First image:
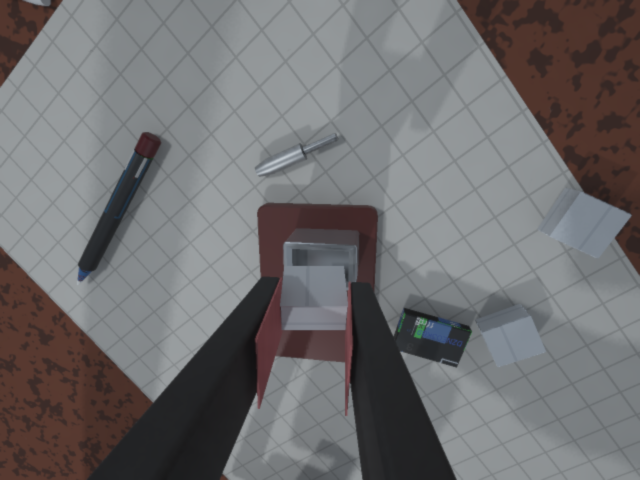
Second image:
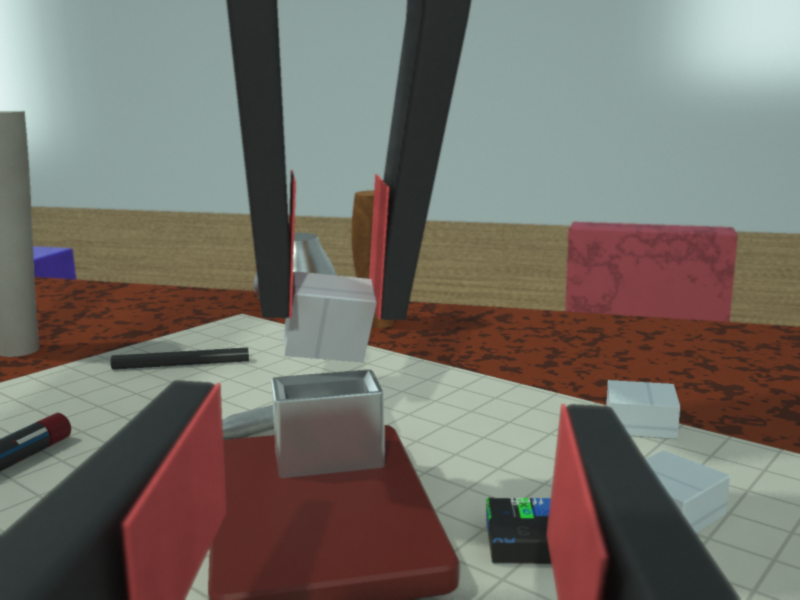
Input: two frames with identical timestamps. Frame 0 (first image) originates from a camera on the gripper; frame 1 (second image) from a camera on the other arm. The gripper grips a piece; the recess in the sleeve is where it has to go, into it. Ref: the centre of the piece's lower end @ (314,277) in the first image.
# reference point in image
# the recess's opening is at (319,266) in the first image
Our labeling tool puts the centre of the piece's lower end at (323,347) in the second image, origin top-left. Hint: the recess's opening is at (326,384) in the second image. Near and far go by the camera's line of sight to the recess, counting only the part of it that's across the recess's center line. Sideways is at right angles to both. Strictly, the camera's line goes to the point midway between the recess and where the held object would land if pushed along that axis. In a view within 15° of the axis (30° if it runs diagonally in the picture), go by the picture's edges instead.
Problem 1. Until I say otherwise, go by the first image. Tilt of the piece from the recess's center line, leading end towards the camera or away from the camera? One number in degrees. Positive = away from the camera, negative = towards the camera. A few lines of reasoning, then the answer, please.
Leading end at (314,277)
20 mm back along its center line: (314,313)
If it were straight, that would be at (305,298)
The difference has a component of 12.1 px away from the camera
At about 2.46 px/mm, that's 12.1 / 2.46 = 4.9 mm
Its back end leans asin(4.9 / 20) = 14° that way, so its leading end points towards the camera
Answer: -14
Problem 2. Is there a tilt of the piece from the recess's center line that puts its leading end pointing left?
Yes
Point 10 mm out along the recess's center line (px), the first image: (316,275)
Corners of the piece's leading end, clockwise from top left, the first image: (284,265), (343,265), (342,288), (285,288)
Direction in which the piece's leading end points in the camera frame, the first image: [-0.01, -0.58, 0.82]
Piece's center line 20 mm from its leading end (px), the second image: (333,293)
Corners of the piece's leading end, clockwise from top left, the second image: (283,332), (359,338), (363,363), (284,356)
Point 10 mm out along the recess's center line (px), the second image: (324,353)
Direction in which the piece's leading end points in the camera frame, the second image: [-0.20, 0.83, 0.52]
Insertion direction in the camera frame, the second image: [0.01, 0.97, 0.26]
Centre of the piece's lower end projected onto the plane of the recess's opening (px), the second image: (324,384)
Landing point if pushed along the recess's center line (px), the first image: (318,266)
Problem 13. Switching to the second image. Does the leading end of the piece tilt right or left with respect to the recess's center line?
Left
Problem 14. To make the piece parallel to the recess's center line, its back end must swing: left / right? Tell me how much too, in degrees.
Left, 10°
